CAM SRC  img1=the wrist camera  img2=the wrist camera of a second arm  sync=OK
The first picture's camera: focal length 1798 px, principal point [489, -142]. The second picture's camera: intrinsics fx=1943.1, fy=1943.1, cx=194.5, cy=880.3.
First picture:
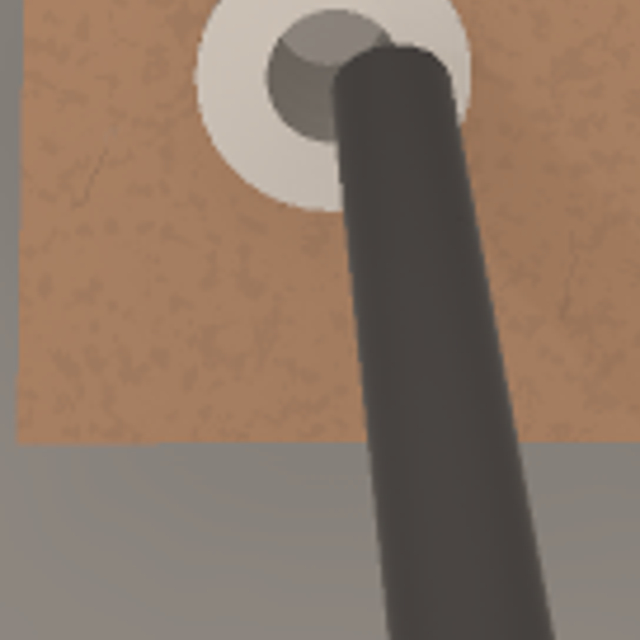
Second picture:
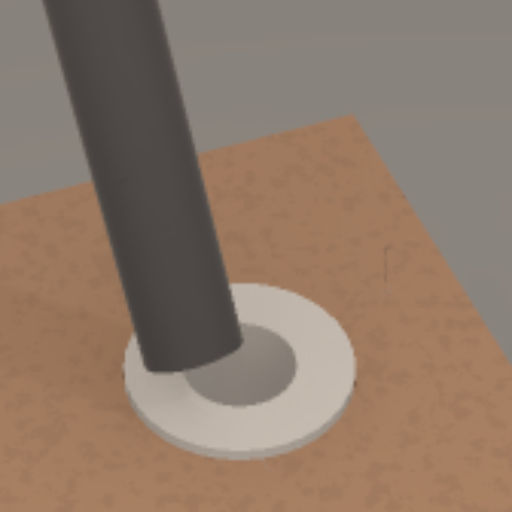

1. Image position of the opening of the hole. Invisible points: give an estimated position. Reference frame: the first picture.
[334, 76]
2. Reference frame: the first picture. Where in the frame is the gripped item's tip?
[391, 90]
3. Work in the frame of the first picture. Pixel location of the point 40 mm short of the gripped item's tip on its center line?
[460, 563]
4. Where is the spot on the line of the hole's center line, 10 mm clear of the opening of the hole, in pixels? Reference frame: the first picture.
[337, 105]
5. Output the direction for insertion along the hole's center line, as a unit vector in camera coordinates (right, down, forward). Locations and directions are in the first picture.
[-0.10, -0.09, 0.99]
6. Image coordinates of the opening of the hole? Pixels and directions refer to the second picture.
[239, 364]
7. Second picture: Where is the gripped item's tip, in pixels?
[193, 353]
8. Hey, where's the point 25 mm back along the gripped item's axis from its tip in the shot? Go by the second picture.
[117, 63]
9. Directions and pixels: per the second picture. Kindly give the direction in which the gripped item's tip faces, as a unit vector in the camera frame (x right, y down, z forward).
[0.25, 0.82, 0.51]
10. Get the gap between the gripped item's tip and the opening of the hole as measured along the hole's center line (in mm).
2.4 mm
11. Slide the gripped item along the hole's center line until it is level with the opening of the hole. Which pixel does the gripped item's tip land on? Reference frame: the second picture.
[193, 373]
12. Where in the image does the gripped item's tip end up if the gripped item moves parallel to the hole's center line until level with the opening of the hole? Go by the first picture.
[390, 83]
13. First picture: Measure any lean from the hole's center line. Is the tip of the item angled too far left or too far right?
Too far left
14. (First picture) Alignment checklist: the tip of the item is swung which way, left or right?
left
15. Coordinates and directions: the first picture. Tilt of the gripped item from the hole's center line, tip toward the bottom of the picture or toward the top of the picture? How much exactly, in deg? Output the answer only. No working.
up, 30°
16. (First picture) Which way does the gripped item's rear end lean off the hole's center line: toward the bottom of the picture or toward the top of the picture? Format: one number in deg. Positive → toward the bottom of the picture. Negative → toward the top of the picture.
30
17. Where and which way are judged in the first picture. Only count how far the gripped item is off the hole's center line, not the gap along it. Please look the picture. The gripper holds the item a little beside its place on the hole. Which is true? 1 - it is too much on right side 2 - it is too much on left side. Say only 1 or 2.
1
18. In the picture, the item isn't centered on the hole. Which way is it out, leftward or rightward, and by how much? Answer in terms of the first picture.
Rightward, 4.2 mm
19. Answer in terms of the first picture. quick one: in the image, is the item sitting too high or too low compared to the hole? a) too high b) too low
b
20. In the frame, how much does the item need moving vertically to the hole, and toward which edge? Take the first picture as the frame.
0.6 mm, toward the top edge
